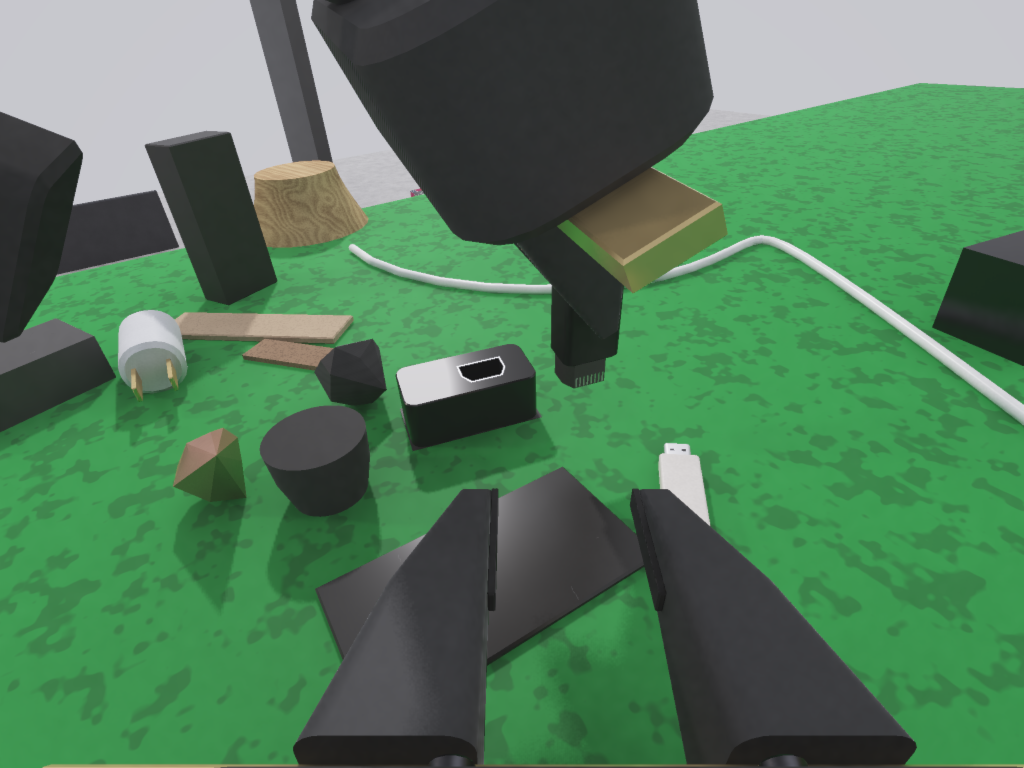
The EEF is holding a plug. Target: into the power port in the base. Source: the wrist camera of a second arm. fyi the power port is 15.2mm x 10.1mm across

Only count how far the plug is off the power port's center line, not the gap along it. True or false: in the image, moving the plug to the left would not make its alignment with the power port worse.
True

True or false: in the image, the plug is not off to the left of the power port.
True

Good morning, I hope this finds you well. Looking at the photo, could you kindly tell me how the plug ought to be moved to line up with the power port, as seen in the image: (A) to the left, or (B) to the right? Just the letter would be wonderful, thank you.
A

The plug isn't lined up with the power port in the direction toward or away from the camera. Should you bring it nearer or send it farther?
Farther

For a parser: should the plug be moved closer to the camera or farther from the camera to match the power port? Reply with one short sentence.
It should be moved farther from the camera.
